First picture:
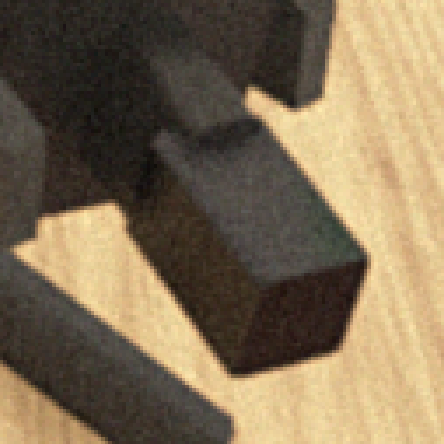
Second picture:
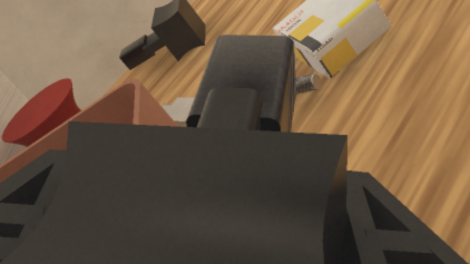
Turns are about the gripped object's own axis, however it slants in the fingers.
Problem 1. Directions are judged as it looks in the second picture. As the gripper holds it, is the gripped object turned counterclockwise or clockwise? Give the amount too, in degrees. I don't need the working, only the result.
counterclockwise, 9 degrees
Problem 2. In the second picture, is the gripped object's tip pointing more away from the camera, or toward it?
away
